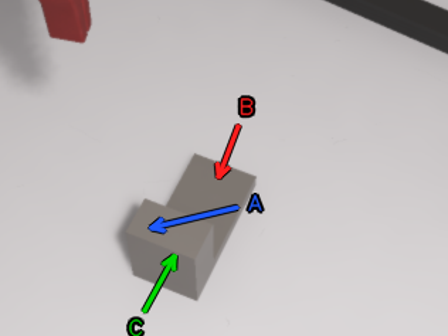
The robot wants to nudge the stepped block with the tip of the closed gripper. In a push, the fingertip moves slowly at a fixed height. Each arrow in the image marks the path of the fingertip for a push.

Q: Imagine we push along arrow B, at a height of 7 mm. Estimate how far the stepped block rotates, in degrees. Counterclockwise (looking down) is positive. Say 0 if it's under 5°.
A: 0
